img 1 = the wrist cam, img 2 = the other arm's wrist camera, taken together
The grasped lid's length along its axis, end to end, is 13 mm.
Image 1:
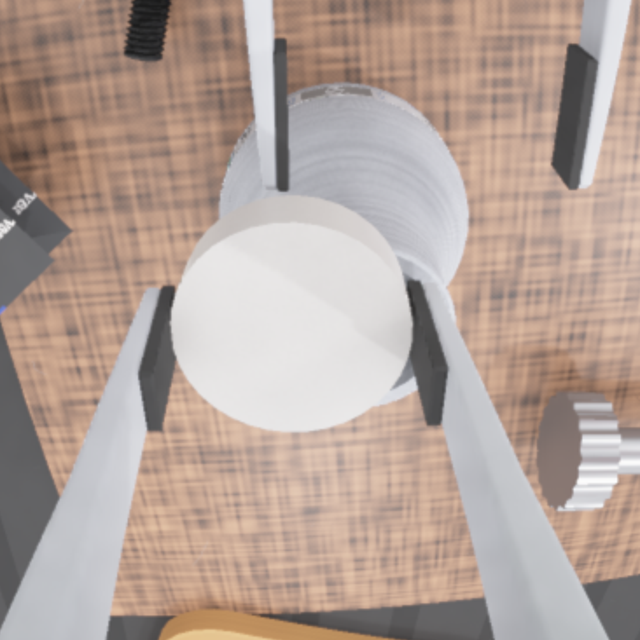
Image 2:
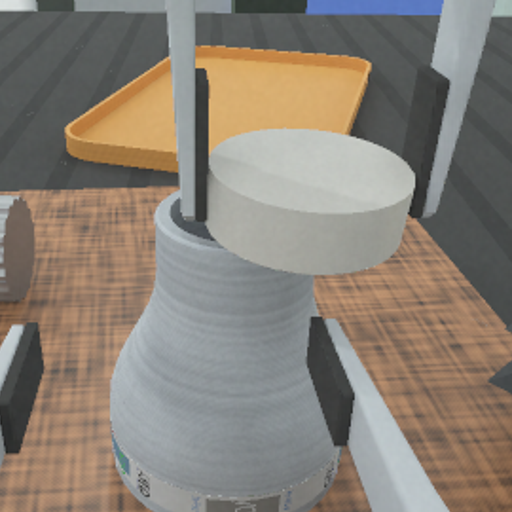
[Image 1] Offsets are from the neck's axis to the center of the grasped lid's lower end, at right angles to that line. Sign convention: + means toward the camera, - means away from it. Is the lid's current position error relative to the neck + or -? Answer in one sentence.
The error is +.
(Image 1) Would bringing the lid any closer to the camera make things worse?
Yes
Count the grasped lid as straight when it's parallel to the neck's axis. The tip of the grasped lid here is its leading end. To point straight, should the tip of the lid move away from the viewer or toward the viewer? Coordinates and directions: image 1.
toward
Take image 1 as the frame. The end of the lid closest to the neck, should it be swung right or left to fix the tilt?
It should be swung left.
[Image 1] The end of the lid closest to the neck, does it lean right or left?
It leans right.
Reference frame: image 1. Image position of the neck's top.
(360, 334)
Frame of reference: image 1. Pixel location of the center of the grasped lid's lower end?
(293, 299)
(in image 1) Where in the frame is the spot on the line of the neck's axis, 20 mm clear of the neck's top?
(370, 397)
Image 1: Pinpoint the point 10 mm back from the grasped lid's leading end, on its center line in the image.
(291, 326)
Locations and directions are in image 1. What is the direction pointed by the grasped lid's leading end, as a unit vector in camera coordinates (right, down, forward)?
[0.02, -0.44, 0.90]
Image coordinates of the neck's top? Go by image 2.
(237, 211)
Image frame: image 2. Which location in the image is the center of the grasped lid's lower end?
(301, 223)
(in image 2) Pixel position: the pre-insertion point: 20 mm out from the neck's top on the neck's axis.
(242, 122)
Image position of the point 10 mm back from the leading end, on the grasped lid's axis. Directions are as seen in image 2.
(308, 179)
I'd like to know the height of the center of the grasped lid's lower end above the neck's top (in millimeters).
1 mm
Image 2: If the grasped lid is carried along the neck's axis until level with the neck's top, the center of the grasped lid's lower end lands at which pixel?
(300, 228)
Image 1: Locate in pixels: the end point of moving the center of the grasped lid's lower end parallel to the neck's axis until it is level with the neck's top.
(293, 296)
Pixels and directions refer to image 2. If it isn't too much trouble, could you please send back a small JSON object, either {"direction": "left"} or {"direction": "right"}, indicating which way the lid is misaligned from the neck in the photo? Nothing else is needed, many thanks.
{"direction": "right"}
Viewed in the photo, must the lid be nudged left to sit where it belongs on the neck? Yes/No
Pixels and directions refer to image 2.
Yes
